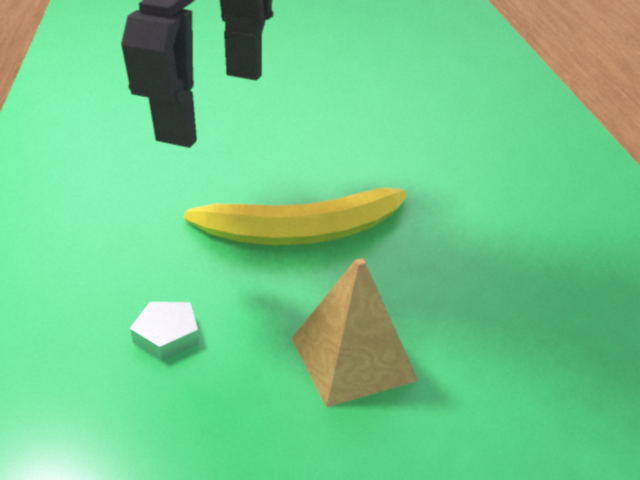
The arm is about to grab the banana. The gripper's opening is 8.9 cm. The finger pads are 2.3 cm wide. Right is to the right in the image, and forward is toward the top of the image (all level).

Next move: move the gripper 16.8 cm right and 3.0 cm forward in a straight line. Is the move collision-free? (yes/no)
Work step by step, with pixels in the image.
Path of the gripper's tip: [212, 105] to [465, 91]
Height above the table: 10.1 cm to 10.1 cm
Nothing is in the way.
Answer: yes
